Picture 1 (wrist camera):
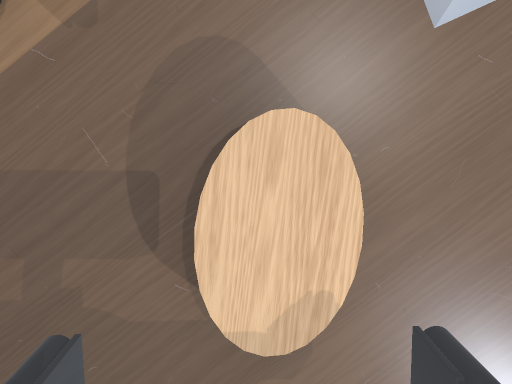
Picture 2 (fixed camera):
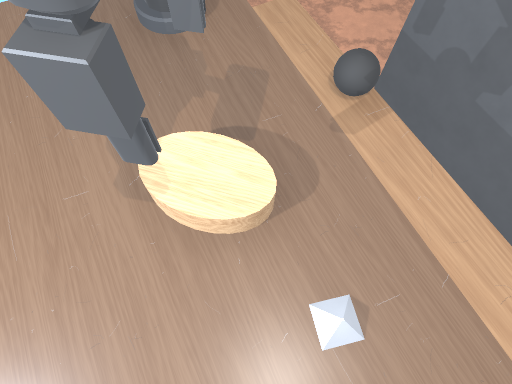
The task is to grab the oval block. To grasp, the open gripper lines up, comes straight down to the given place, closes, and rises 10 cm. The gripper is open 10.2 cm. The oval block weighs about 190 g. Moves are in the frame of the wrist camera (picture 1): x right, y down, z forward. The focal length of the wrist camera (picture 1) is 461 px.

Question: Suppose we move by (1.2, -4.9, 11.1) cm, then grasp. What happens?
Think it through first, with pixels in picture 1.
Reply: Open fingertips: (181, 202) and (366, 198)
Their height above the table: 0.9 cm
Way in: clear.
The fingers overlap it by 2.8 cm from their tips.
Width at the pads: 8.3 cm
Once gripped, the pads press on it head-on.
Weight: about 190 g
Center of mass: (276, 228), 1.4 cm horizontally from the middle of where it's gripped
The pads can hold that.
Answer: It's held firmly, and lifts cleanly.

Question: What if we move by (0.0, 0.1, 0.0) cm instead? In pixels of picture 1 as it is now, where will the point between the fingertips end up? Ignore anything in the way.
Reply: (248, 366)

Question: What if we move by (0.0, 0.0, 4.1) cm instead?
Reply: (250, 325)

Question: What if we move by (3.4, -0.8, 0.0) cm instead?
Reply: (356, 338)
